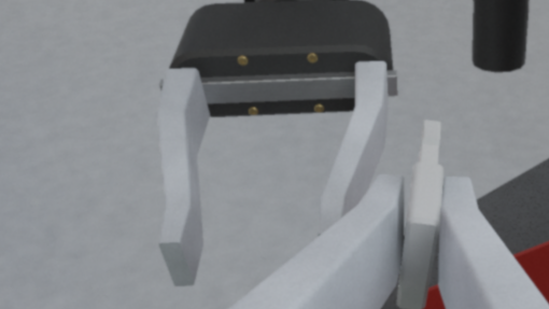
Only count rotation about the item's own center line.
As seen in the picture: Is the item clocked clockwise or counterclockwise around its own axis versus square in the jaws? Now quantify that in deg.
Clockwise, 7 degrees
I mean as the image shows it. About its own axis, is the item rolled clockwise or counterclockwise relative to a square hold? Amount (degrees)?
Clockwise, 7 degrees
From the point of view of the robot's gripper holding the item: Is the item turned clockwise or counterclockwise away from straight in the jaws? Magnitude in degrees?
Clockwise, 7 degrees
